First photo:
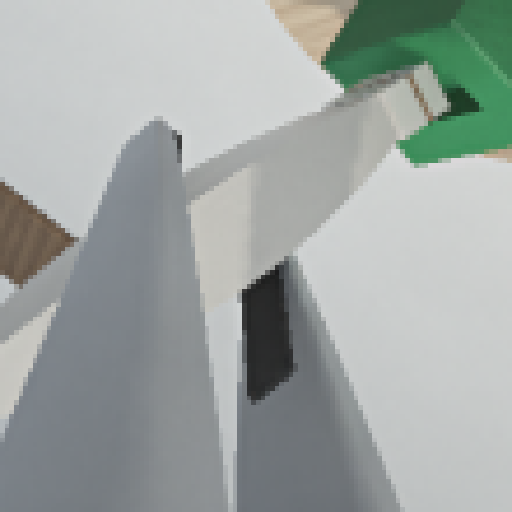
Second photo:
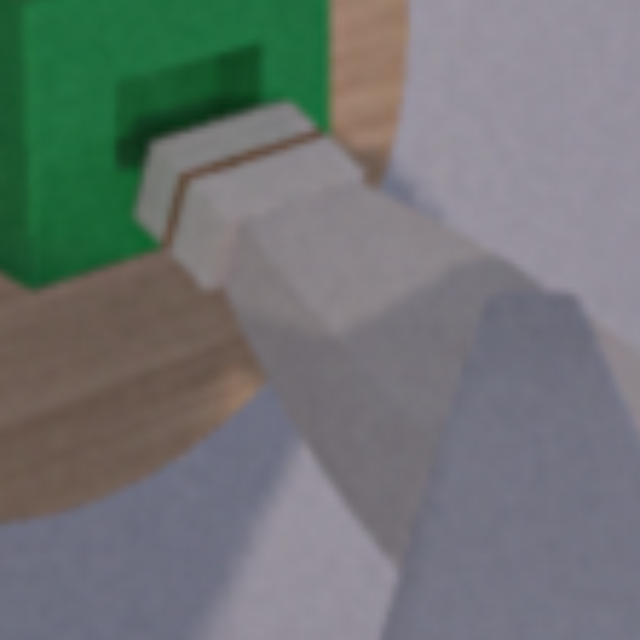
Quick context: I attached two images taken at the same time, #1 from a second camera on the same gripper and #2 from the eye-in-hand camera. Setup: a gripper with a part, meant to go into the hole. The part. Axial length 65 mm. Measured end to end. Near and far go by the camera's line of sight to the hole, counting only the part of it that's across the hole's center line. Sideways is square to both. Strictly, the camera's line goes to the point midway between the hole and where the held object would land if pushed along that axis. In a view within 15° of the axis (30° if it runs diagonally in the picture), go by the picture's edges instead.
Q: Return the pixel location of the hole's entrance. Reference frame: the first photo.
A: [432, 100]
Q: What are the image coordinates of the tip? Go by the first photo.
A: [408, 91]
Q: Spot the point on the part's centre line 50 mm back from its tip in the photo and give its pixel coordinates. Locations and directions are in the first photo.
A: [81, 314]
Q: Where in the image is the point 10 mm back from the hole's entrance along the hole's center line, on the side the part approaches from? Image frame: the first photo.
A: [397, 162]
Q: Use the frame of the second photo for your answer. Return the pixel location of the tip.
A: [210, 154]
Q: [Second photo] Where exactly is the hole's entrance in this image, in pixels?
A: [191, 106]
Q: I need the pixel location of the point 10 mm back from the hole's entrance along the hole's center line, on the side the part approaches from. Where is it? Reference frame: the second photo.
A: [286, 146]
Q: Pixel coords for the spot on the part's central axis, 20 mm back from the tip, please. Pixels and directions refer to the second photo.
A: [403, 343]
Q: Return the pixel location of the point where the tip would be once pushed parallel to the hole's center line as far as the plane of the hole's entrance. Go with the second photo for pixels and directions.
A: [197, 149]
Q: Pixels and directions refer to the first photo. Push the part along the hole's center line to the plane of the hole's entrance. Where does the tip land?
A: [412, 82]
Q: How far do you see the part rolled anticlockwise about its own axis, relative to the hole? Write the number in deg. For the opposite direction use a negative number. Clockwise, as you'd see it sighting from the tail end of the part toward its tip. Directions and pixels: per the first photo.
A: 0
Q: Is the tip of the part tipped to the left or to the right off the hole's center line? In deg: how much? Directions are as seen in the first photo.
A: right, 19°
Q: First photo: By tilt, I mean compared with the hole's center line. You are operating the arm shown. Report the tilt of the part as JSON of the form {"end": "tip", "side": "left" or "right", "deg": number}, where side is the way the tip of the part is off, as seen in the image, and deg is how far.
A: {"end": "tip", "side": "right", "deg": 19}
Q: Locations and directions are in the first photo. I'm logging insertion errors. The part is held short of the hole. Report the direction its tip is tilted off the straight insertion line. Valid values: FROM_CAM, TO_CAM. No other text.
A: FROM_CAM
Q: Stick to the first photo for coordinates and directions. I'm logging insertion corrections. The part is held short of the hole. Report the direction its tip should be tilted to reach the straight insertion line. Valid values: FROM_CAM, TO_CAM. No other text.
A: TO_CAM
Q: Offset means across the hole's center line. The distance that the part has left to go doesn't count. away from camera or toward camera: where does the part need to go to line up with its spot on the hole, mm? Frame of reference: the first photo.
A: away from camera, 1.1 mm
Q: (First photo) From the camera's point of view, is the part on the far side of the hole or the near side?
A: The near side
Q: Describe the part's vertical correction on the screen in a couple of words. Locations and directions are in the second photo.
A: Move it up
